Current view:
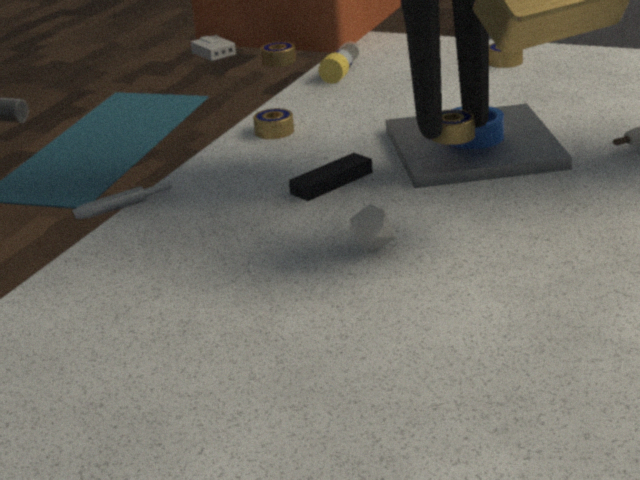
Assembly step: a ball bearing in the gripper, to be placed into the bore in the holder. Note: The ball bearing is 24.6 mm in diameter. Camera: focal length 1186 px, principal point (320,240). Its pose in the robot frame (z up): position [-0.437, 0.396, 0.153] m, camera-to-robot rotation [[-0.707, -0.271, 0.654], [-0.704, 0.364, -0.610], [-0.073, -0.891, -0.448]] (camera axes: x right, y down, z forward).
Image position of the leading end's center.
(452,136)
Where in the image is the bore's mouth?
(473,115)
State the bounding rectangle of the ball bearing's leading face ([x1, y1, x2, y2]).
[430, 127, 474, 144]
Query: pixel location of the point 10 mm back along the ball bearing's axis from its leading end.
(451,119)
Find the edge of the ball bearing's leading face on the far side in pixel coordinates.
(452,127)
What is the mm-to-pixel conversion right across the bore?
1.8
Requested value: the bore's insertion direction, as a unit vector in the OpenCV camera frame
[0.07, 0.89, 0.45]
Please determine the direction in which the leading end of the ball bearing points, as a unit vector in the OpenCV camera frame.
[0.07, 0.89, 0.45]
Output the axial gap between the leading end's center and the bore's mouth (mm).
0.6 mm
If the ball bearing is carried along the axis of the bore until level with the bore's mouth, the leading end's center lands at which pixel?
(452,137)
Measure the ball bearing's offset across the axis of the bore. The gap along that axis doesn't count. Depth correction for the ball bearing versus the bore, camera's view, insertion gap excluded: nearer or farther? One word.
farther
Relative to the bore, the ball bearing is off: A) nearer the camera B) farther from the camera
A
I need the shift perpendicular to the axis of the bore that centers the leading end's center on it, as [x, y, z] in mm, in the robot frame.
[10.6, -32.1, 0.0]
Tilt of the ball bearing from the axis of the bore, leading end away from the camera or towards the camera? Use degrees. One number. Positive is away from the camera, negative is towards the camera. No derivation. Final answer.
0
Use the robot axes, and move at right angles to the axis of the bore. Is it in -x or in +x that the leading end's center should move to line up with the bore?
+x
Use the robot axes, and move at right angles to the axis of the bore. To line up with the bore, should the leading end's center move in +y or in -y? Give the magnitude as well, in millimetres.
-y, 32.1 mm
